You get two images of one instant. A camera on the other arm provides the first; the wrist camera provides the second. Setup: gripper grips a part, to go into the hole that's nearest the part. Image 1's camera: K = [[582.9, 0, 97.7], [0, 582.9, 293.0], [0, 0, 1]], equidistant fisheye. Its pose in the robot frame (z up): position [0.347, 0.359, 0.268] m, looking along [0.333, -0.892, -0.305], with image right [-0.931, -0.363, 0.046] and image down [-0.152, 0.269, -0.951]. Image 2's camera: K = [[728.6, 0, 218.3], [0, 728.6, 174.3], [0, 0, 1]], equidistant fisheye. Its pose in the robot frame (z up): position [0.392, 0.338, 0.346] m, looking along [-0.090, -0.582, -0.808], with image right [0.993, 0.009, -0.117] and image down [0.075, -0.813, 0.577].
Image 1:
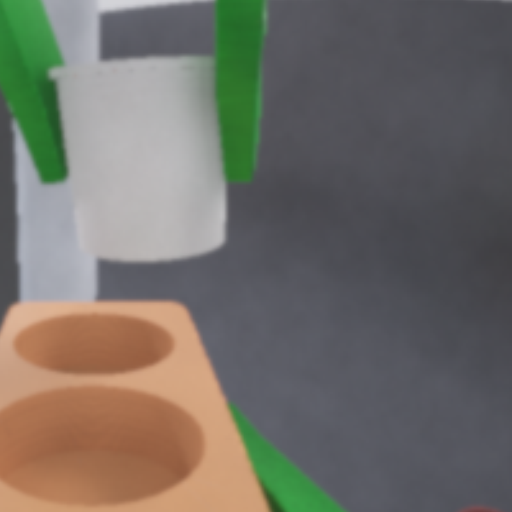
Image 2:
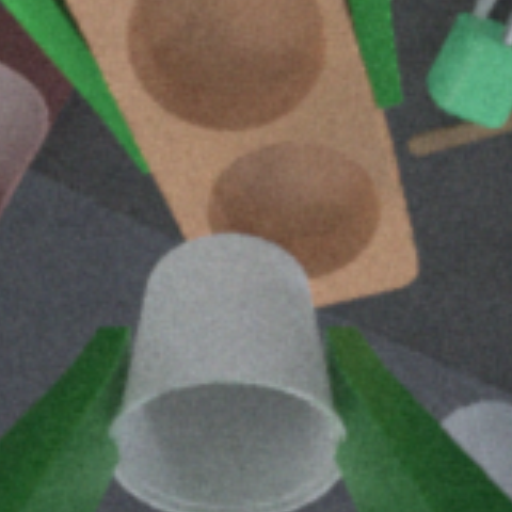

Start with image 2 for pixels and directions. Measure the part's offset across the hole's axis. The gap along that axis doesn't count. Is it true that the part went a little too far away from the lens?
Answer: Yes
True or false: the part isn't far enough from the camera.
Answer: False
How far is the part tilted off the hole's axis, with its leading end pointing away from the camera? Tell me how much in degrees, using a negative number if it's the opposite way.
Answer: +3
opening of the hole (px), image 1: (94, 340)
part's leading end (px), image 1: (151, 239)
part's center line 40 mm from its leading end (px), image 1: (140, 67)
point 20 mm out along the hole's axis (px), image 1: (93, 263)
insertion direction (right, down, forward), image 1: [0.00, 0.95, 0.31]
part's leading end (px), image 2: (228, 299)
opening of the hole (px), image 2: (293, 216)
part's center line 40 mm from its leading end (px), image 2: (227, 454)
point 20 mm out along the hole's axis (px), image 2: (294, 273)
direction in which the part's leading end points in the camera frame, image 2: [0.01, -0.52, 0.86]
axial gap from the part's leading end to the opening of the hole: 2.65 cm
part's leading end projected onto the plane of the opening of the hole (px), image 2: (235, 221)
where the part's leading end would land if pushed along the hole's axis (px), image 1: (148, 344)
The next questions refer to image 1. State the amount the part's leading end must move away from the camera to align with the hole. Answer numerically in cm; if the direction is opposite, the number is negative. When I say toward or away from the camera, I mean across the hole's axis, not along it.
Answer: +0.21
